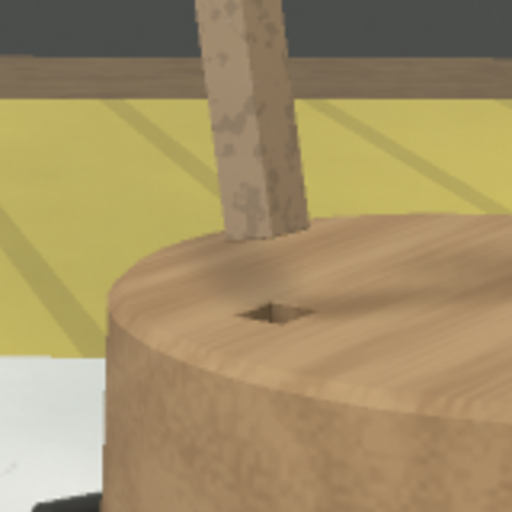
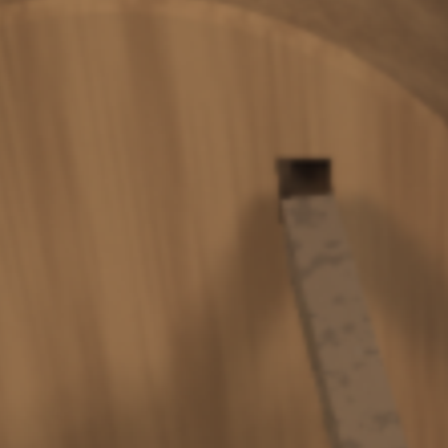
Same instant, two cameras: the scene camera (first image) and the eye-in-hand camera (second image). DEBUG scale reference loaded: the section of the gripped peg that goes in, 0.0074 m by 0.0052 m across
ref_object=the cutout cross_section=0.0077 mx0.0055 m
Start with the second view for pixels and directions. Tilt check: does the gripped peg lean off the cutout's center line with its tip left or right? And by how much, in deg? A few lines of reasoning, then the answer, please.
Tip at (309, 227)
30 mm back along its center line: (359, 417)
If it were straight, that would be at (284, 413)
The difference has a component of 75.1 px right
At about 11.65 px/mm, that's 75.1 / 11.65 = 6.4 mm
Its back end leans asin(6.4 / 30) = 12° that way, so its tip points left
Answer: left, 12 deg
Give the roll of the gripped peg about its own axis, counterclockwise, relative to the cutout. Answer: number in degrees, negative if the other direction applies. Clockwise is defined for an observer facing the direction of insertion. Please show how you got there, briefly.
Across its tip, its midline runs from (283, 230) to (335, 224)
Matched to the cutout, that would run from (283, 230) to (335, 224)
So it's rolled about 0°
Answer: 0
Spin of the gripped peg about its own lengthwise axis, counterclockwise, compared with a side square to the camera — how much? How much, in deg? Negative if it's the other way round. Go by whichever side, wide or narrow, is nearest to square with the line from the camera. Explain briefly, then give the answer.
Across its tip, its midline runs from (283, 230) to (335, 224)
Square to the camera, that would run from (284, 234) to (334, 221)
So it's rolled about 9° clockwise
Answer: -9
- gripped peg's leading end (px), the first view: (268, 235)
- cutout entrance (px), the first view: (277, 312)
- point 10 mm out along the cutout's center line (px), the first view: (281, 212)
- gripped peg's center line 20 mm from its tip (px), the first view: (242, 32)
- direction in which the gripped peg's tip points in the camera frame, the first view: [0.13, 0.99, 0.05]
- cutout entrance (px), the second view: (305, 192)
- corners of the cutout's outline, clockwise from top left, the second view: (276, 158), (330, 158), (334, 225), (281, 225)
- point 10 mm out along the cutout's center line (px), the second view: (298, 244)
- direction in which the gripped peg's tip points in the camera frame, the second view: [-0.20, -0.67, 0.71]
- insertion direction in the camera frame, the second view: [0.01, -0.66, 0.75]
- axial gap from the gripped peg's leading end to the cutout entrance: 7.6 mm
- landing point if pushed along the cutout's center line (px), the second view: (315, 188)
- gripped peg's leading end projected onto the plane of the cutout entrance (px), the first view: (265, 311)
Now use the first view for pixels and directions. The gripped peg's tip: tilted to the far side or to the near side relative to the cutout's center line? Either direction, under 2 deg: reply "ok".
near side
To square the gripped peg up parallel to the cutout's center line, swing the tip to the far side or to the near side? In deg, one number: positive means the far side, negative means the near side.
8
